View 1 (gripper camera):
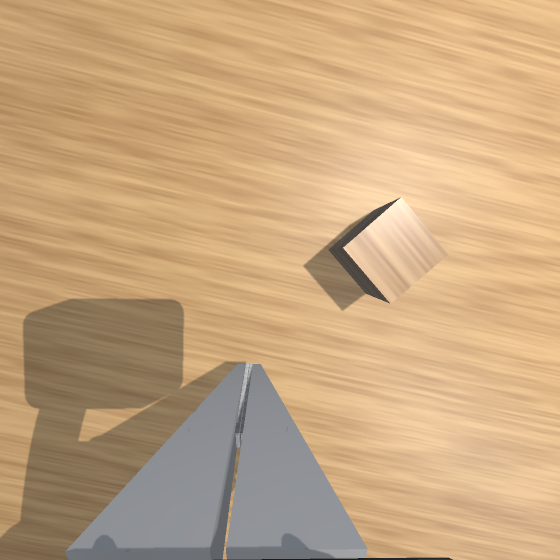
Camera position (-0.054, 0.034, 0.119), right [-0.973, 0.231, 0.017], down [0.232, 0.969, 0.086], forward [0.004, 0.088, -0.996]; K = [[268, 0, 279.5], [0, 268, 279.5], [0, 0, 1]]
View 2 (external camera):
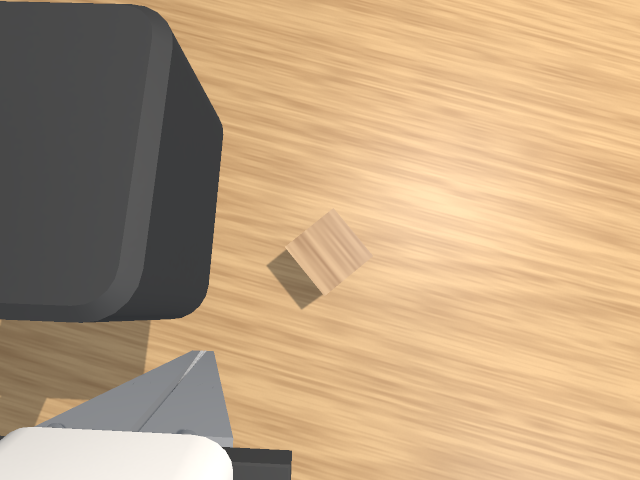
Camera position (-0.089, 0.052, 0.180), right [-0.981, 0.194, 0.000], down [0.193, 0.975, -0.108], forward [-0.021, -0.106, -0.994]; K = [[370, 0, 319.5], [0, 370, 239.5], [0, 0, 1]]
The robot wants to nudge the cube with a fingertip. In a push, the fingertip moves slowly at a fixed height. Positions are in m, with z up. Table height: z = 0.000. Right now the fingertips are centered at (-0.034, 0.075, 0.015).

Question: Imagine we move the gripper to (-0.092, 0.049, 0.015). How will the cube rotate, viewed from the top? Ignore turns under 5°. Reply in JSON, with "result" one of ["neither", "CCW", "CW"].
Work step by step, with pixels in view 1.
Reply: The push goes from (249, 369) to (378, 271).
In view 1, it goes mostly right.
The center of mass is at (381, 251).
The push's line passes below the center of mass.
Pushing right, below the center of mass, turns it counterclockwise.
Answer: {"result": "CCW"}
